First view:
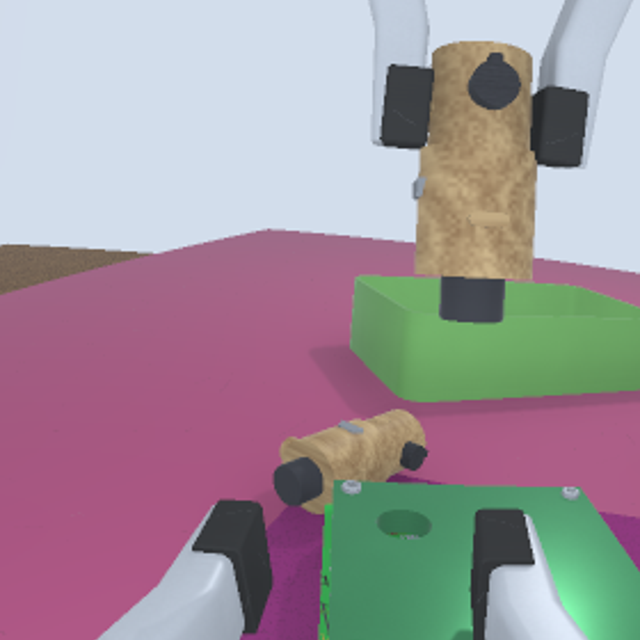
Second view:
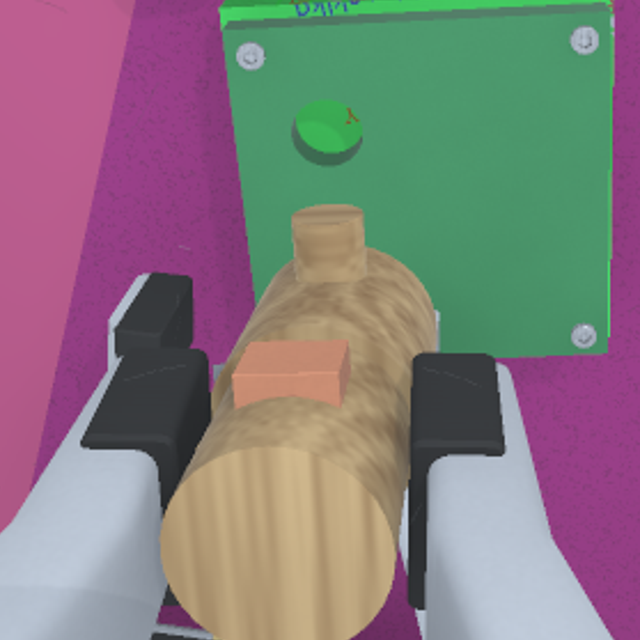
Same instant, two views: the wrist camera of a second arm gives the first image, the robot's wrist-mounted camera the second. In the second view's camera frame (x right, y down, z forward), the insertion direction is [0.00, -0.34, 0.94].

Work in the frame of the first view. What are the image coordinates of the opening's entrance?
(404, 523)

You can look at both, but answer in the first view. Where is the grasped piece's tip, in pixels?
(471, 319)

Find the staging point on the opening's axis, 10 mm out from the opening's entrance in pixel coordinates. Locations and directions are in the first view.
(407, 491)

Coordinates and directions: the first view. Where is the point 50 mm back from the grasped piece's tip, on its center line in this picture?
(480, 105)

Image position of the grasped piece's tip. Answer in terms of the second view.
(355, 302)

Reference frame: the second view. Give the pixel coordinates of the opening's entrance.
(327, 133)

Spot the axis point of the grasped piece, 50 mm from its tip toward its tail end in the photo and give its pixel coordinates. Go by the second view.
(298, 484)

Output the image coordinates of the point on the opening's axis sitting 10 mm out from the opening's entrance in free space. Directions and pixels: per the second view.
(322, 151)

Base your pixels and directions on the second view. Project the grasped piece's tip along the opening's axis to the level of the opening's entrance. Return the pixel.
(374, 159)

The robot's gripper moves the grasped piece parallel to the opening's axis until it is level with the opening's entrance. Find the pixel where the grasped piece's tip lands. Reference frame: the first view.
(442, 537)

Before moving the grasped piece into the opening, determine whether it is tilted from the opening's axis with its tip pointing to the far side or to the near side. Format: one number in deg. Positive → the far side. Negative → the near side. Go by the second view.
+7

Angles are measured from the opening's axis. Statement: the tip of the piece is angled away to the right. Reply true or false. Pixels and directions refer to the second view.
true

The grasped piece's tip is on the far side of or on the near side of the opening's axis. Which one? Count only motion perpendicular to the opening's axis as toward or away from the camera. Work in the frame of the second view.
Far side

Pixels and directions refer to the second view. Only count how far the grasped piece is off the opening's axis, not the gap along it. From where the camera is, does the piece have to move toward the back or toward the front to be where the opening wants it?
front
